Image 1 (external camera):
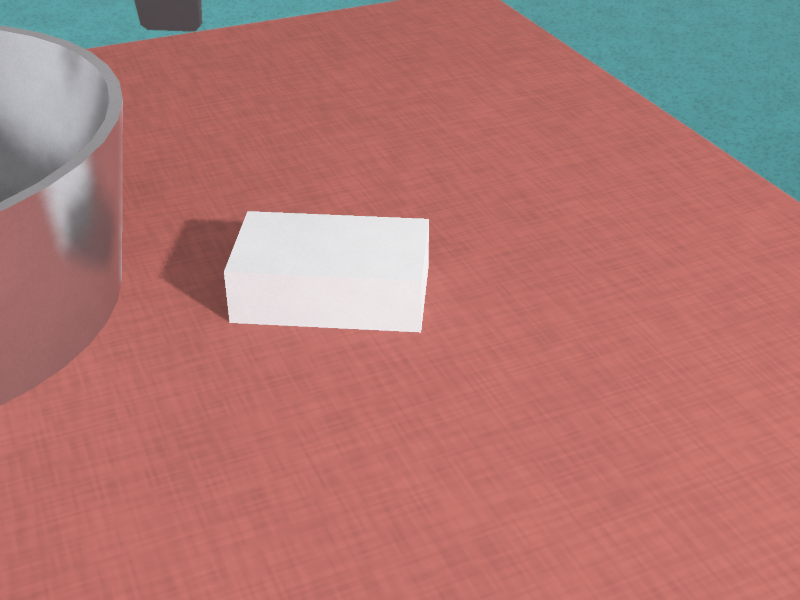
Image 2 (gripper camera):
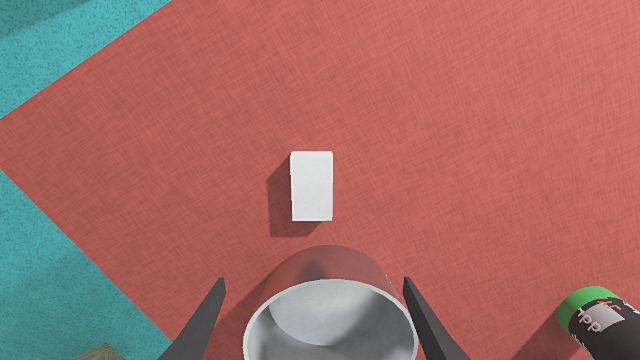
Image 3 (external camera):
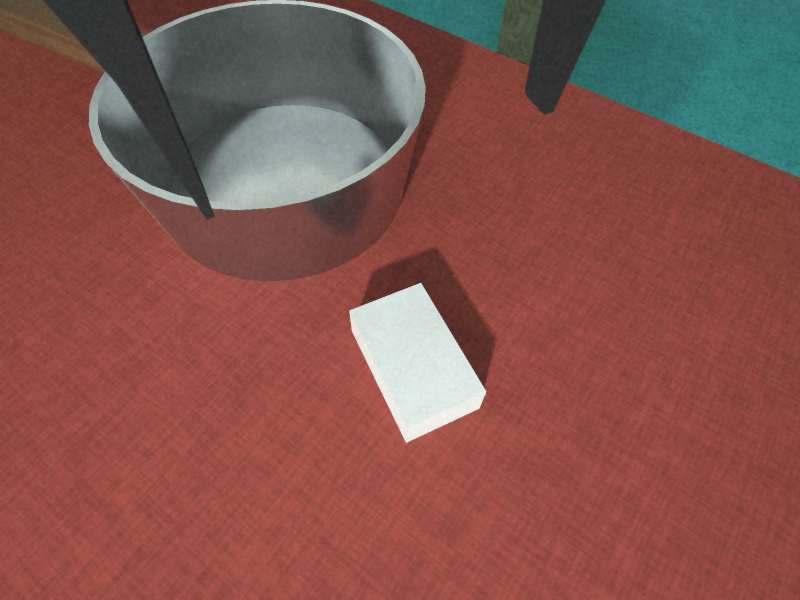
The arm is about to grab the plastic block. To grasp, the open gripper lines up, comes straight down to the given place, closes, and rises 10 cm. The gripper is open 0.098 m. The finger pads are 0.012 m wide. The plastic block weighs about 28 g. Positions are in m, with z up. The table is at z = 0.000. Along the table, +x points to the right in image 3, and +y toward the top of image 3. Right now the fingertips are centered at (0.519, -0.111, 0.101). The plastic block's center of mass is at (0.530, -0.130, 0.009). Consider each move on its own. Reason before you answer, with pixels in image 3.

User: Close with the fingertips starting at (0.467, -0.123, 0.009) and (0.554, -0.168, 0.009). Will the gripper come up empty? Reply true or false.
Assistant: Open fingertips: (260, 343) and (481, 452)
Their height above the table: 0.009 m
Way in: clear.
The fingers overlap it by 0.009 m from their tips.
They meet a corner or a slope.
That's too steep for friction to hold.
Answer: true

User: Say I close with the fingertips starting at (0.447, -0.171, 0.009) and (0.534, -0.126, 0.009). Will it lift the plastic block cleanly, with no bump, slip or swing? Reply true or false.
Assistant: Open fingertips: (186, 460) and (424, 352)
Their height above the table: 0.009 m
Way in: a finger hits the plastic block at (419, 333).
Answer: false

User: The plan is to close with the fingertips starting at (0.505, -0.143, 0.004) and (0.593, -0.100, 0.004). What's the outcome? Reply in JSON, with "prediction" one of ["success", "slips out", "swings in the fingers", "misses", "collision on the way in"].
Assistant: Open fingertips: (351, 394) and (553, 306)
Their height above the table: 0.004 m
Way in: clear.
The fingers overlap it by 0.014 m from their tips.
Width at the pads: 0.032 m
Once gripped, the pads press on it head-on.
Weight: about 28 g
Center of mass: (413, 359), 0.001 m horizontally from the middle of where it's gripped
The pads can hold that.
Answer: {"prediction": "success"}
